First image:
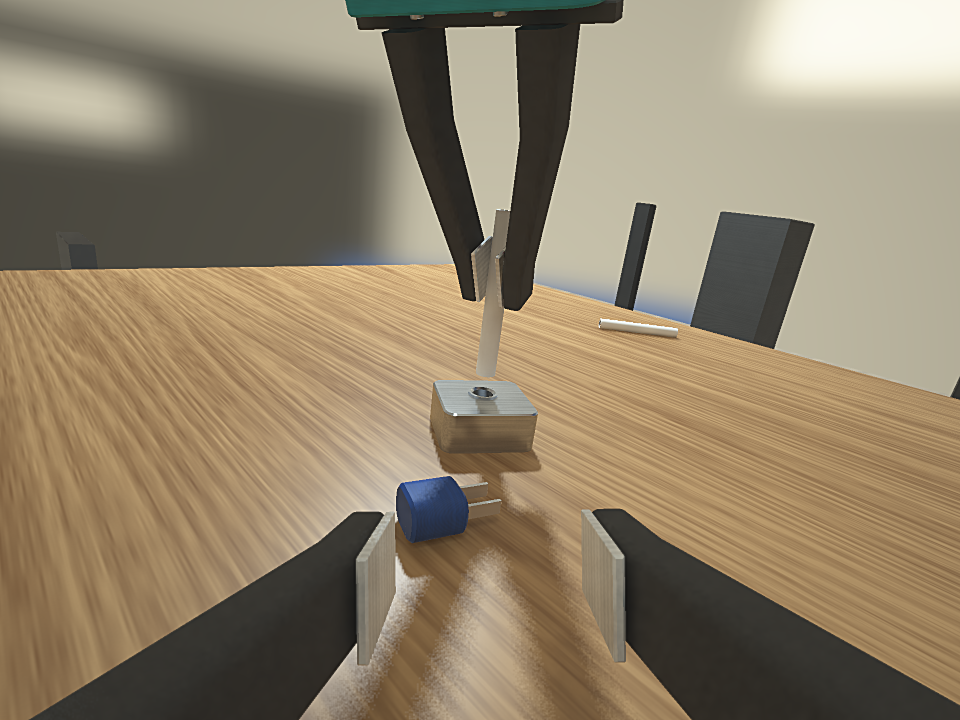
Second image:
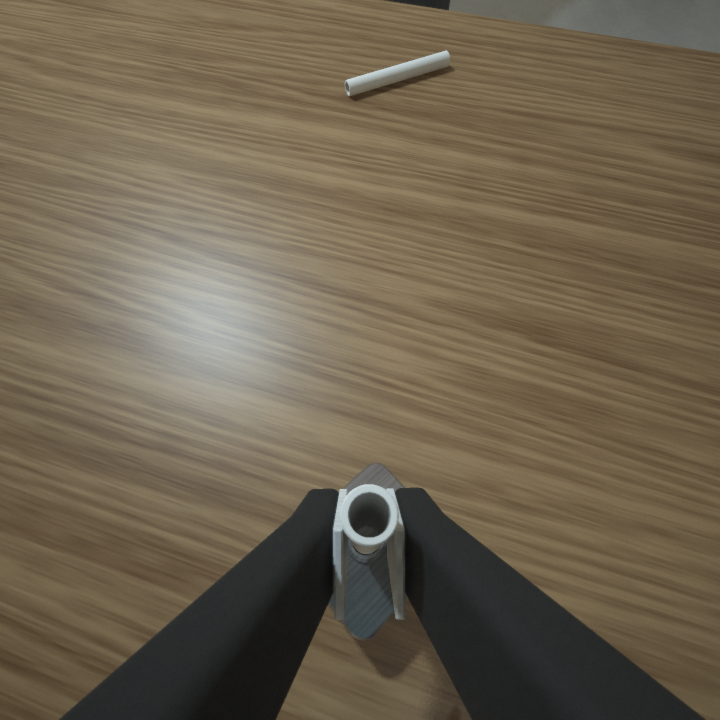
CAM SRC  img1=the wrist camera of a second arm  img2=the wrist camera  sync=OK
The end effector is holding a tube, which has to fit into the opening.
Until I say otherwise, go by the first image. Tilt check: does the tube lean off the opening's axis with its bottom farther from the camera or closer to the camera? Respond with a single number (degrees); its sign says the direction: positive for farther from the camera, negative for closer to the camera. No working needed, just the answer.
0
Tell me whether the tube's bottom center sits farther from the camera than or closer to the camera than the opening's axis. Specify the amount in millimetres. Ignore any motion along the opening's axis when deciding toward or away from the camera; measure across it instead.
0.0 mm
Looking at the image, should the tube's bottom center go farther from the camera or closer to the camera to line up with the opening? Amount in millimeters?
0.0 mm
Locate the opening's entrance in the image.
(483, 391)
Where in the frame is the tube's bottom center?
(485, 373)
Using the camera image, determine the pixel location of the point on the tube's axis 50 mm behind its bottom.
(496, 286)
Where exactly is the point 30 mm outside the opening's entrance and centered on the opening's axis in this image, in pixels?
(489, 342)
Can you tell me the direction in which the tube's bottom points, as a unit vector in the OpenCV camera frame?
[-0.12, 0.94, 0.32]
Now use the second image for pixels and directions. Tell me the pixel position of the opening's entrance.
(366, 539)
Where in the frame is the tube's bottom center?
(366, 537)
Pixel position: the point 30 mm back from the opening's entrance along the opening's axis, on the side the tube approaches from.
(366, 535)
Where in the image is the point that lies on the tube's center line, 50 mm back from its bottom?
(367, 528)
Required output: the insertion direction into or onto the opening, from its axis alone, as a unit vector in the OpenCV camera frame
[0.01, 0.43, 0.90]
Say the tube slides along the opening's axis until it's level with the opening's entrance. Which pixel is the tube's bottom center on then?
(366, 539)
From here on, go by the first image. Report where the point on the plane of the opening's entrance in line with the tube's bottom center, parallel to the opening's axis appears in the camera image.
(483, 391)
